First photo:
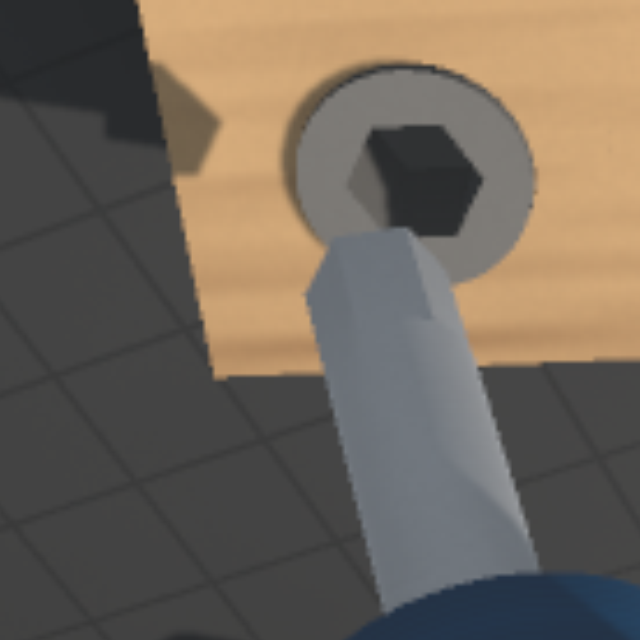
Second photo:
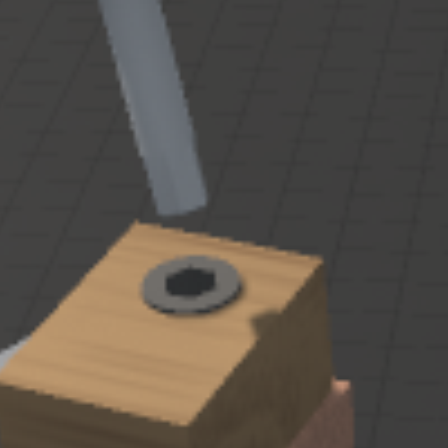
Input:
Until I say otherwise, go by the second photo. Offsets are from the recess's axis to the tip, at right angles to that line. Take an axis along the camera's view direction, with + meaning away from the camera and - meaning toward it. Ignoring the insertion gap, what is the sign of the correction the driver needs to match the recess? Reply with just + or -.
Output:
+

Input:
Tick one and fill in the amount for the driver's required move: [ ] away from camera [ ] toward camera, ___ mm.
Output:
Away from camera, 0.9 mm

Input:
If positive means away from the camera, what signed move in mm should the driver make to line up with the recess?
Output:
+0.9 mm

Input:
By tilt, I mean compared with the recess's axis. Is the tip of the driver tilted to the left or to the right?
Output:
The tip is tilted to the right.

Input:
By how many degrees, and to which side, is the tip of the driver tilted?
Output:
7.9° to the right

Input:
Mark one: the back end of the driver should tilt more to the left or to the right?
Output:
right

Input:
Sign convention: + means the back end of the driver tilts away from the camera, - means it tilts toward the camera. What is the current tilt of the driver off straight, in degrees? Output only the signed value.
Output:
+16.9
